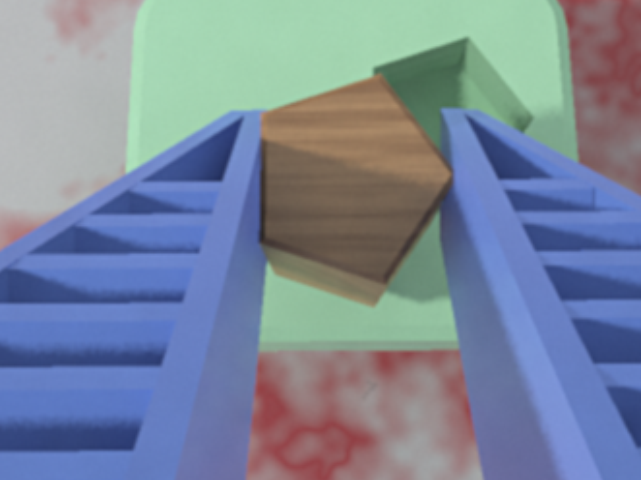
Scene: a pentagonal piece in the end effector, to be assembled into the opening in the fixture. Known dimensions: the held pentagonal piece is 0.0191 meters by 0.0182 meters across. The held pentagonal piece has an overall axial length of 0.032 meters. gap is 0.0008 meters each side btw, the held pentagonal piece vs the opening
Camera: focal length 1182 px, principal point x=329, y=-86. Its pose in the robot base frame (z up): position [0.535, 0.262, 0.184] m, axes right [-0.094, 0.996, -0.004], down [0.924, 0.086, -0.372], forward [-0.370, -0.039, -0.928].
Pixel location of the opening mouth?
x=445, y=118
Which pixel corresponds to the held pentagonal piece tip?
x=345, y=221
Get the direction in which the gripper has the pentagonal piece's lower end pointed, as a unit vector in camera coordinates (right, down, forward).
[0.00, 0.37, 0.93]
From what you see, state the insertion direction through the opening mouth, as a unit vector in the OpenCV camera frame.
[0.00, 0.37, 0.93]
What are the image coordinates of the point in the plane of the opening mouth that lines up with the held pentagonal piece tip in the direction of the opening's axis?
x=345, y=227
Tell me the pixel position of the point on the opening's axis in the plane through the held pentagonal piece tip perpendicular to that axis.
x=448, y=109
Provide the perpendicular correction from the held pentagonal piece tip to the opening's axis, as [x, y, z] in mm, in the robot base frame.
[-14.2, 11.1, 0.0]
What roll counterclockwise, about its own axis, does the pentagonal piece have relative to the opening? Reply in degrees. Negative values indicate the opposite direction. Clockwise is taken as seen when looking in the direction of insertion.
0
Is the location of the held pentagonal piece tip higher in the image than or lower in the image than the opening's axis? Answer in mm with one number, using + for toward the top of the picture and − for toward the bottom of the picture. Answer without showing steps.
-13.1
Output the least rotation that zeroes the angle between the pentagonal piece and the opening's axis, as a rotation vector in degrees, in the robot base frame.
[0, 0, 0]
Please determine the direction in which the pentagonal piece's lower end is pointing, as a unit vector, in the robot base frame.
[0.00, 0.00, -1.00]
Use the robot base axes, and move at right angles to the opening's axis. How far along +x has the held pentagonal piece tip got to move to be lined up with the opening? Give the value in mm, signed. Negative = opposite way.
-14.2
